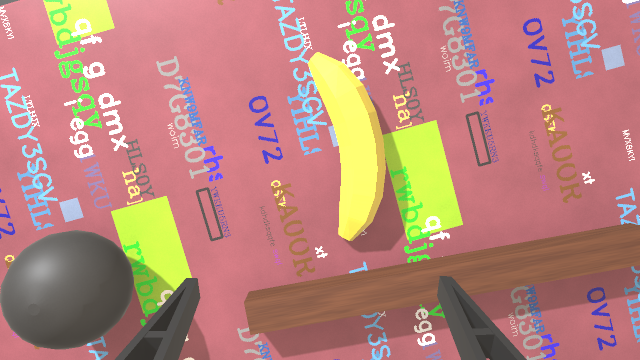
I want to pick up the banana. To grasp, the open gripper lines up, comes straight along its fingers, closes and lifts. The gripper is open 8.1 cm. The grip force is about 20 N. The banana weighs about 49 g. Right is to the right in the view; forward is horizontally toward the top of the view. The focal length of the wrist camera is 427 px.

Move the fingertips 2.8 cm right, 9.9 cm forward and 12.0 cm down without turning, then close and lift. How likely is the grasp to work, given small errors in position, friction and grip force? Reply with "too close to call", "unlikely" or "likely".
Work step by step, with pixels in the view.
Open fingertips: (296, 61) and (431, 60)
Their height above the table: 2.8 cm
Way in: clear.
Between the pads: nothing. They close 0.8 cm short of it.
Answer: unlikely

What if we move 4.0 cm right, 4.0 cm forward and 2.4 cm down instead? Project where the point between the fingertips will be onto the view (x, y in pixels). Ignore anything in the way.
(421, 165)

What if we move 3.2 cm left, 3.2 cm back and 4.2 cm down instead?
(246, 328)

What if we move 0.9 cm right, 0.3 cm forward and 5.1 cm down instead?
(337, 245)

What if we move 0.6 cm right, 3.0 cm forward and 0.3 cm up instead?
(336, 199)
